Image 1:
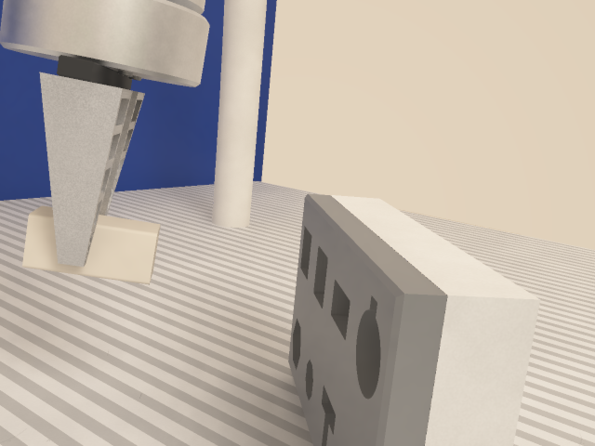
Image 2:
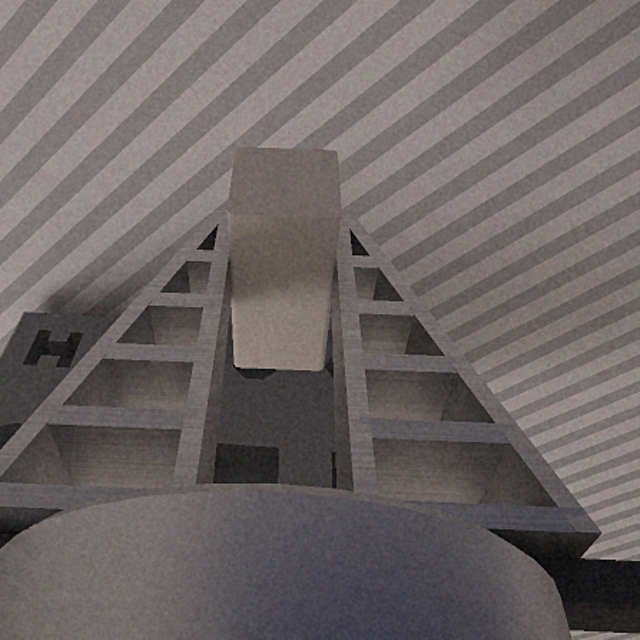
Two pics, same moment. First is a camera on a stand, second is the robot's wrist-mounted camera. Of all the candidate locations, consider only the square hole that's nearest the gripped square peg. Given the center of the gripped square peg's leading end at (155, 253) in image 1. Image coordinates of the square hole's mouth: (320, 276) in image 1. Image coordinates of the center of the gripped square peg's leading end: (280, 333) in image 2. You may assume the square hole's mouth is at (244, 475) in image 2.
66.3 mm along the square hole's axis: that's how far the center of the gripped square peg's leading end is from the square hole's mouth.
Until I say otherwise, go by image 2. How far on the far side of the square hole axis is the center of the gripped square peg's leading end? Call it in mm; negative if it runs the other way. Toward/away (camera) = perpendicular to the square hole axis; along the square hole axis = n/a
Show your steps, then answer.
Image 2: tip at (280, 333), square hole at (244, 475)
Image 1: tip at (155, 253), square hole at (320, 276)
Let g be the gap along the axis, d the offset away from image 2's camera, and s the offset to the right in image 2
s ≈ 8.7 mm
In image 2 it looks 31.6 mm out along the axis: 0.53 g + 0.85 d - 0.03 s = 31.6
In image 1 it looks 66.5 mm out along the axis: 0.98 g + 0.05 d + 0.2 s = 66.5
Solving: g = 66.3 mm, d = -3.8 mm
Answer: -3.8

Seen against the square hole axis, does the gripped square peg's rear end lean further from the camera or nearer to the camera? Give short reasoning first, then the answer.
Tip at (280, 333)
30 mm back along its center line: (283, 242)
If it were straight, that would be at (284, 233)
The difference has a component of 8.7 px nearer to the camera
At about 2.92 px/mm, that's 8.7 / 2.92 = 3.0 mm
Its rear end leans asin(3.0 / 30) = 6° that way, so its tip points further from the camera
Answer: Nearer

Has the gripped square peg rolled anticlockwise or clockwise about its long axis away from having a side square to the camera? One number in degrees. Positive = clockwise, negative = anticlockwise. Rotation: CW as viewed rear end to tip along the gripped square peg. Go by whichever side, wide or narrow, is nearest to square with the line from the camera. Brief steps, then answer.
Across its tip, its midline runs from (237, 331) to (323, 334)
Square to the camera, that would run from (237, 331) to (323, 334)
So it's rolled about 0°
Answer: 0

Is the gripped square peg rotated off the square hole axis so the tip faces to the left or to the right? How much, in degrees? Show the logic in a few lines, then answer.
Tip at (280, 333)
30 mm back along its center line: (283, 242)
If it were straight, that would be at (284, 233)
The difference has a component of 1.8 px to the left
At about 4.75 px/mm, that's 1.8 / 4.75 = 0.4 mm
Its rear end leans asin(0.4 / 30) = 1° that way, so its tip points to the right
Answer: 1 degree right
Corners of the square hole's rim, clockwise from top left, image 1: (318, 244), (328, 258), (322, 309), (313, 292)
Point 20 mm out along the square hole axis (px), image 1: (271, 273)
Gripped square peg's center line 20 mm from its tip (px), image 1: (103, 245)
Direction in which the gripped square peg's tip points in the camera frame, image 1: [0.97, 0.16, 0.19]
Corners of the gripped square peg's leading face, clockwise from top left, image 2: (240, 298), (322, 301), (324, 371), (233, 367)
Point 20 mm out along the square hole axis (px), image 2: (244, 435)
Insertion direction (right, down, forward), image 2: [-0.02, 0.80, 0.60]
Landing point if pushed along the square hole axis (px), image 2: (272, 487)
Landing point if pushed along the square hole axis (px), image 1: (317, 262)

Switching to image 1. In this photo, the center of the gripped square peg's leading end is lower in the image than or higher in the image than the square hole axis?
Higher

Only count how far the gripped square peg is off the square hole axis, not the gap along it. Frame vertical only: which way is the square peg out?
Toward the top

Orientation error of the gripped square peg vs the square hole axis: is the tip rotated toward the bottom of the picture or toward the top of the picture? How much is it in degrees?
5 degrees down
